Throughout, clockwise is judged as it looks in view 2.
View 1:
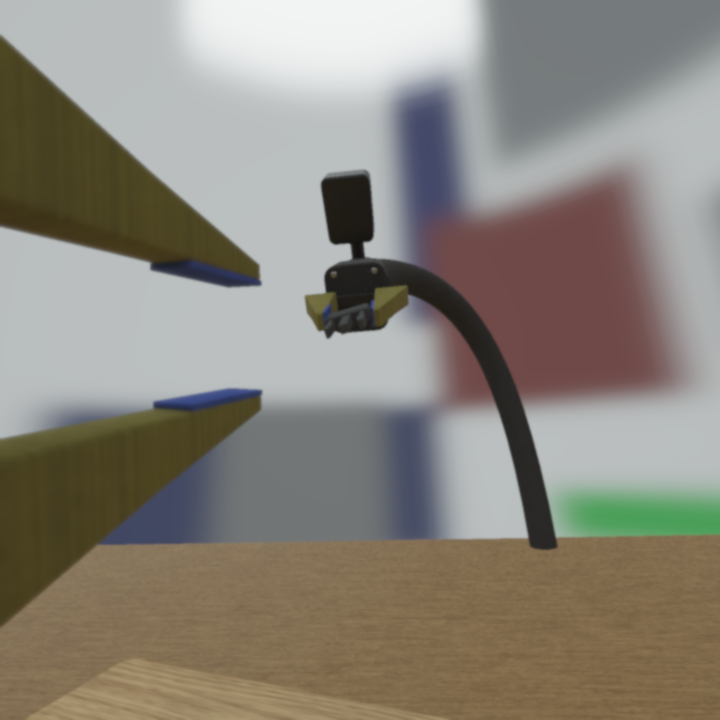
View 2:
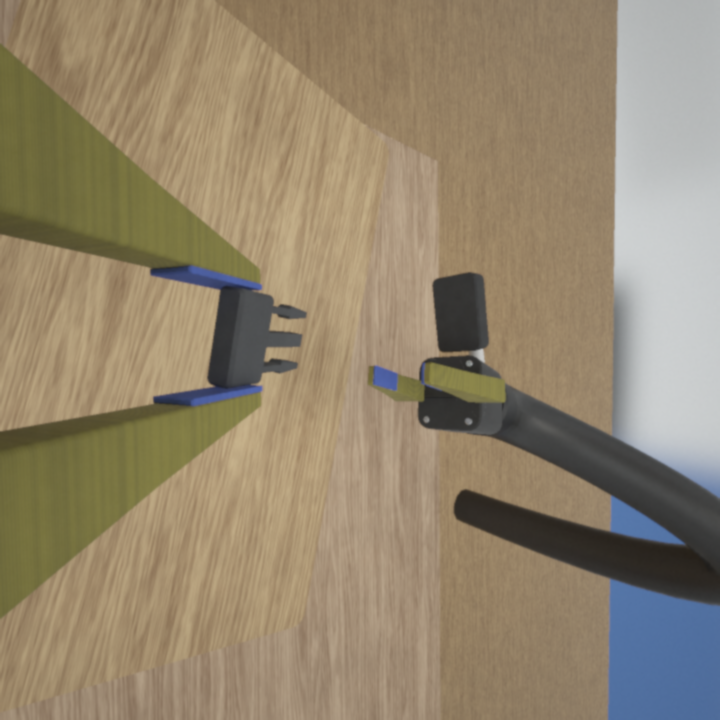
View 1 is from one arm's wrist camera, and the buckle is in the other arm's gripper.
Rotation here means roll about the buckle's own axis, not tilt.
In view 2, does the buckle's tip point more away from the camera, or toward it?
away
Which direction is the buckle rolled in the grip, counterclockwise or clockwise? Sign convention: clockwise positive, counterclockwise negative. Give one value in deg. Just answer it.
+11
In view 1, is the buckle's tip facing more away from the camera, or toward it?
toward
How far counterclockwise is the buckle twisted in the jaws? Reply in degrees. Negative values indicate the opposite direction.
-11
